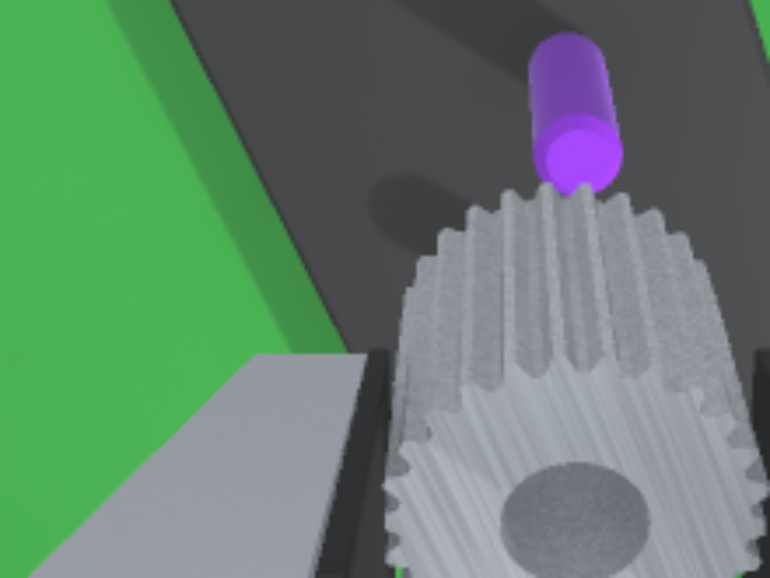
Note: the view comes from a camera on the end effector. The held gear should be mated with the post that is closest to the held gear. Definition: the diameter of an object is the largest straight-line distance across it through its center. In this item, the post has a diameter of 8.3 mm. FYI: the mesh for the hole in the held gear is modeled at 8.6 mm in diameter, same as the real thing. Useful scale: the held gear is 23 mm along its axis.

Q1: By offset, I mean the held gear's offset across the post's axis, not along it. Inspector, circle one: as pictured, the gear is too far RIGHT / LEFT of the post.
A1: Left

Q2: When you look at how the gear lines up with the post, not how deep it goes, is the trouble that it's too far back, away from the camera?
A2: No

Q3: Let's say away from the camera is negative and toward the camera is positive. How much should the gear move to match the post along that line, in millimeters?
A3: -2.5 mm

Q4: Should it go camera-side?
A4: No.
